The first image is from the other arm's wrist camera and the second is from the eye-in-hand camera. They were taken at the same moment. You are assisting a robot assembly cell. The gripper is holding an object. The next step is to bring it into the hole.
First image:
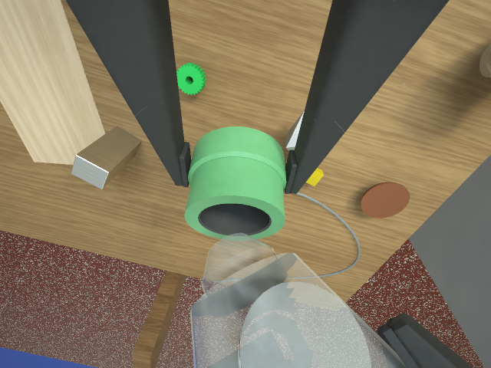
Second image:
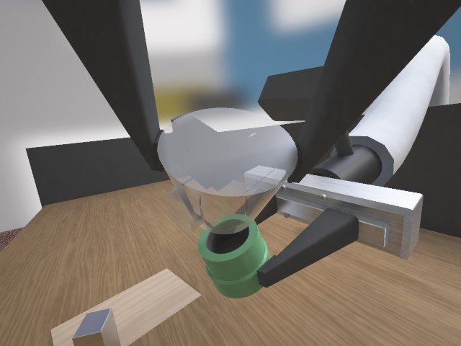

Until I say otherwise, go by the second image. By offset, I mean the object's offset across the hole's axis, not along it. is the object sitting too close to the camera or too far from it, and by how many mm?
too far from the camera, 2.4 mm
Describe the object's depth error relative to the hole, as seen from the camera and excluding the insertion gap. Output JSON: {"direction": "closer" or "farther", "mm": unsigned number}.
{"direction": "farther", "mm": 2.4}
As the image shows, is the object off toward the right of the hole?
Yes
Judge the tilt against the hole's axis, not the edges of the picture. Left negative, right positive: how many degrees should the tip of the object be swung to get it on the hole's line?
15°
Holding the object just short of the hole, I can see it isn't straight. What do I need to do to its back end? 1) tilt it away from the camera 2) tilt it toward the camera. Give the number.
1
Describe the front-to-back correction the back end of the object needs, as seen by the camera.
Leaning away from the camera
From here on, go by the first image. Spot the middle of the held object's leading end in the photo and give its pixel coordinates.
(228, 245)
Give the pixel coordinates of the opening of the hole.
(234, 221)
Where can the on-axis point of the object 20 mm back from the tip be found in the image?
(256, 305)
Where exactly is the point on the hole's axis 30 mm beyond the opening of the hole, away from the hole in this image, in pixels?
(228, 316)
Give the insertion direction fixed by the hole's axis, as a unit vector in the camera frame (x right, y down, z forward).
[0.03, -0.82, 0.57]
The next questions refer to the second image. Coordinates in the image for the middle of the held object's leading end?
(222, 219)
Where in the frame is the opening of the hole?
(227, 235)
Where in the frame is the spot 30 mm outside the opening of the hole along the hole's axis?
(208, 192)
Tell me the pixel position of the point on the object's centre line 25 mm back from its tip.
(224, 190)
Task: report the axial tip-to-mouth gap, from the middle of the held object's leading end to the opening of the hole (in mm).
9.6
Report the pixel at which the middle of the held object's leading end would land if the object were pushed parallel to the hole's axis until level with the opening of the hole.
(227, 231)
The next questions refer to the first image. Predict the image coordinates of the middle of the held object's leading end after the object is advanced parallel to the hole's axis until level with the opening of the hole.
(230, 219)
